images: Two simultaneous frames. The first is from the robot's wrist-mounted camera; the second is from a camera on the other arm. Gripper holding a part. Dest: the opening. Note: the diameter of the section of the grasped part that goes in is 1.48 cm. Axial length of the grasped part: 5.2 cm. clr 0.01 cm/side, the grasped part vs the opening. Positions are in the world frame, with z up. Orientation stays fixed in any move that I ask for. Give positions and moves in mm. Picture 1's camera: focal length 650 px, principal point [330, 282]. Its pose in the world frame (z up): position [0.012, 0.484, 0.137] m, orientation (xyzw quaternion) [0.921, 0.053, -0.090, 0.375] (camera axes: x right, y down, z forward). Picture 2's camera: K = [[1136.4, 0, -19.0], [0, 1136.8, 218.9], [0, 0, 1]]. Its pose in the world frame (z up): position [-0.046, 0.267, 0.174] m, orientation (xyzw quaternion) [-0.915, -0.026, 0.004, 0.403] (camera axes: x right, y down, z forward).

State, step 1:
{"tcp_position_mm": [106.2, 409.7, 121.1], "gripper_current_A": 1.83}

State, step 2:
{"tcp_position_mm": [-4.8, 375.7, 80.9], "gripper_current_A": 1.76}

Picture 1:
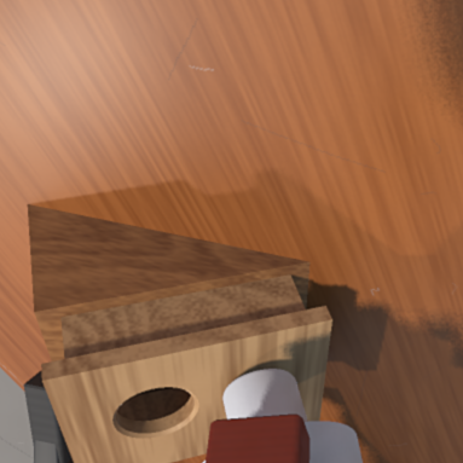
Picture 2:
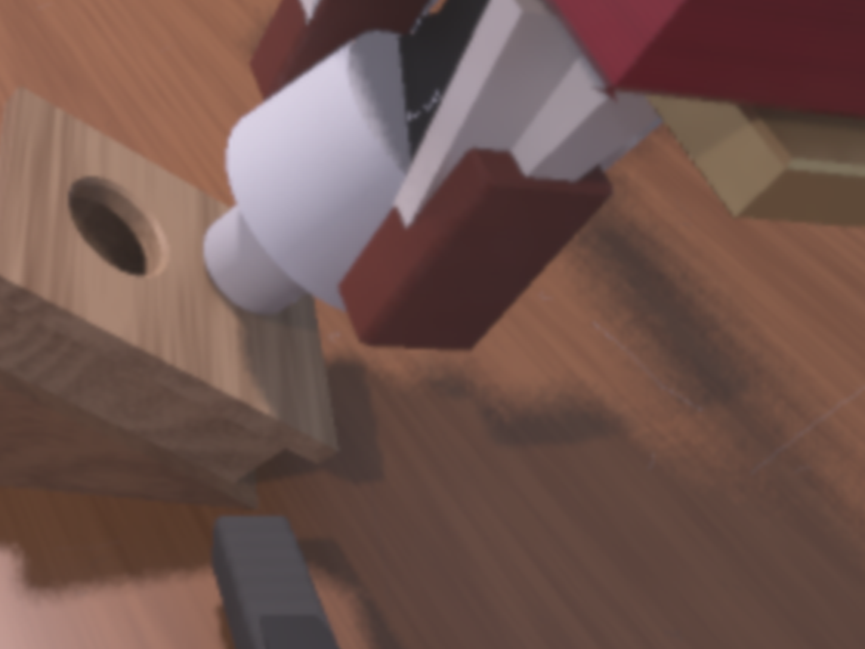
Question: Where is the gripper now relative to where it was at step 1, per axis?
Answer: [-111.0, -34.0, -40.2]
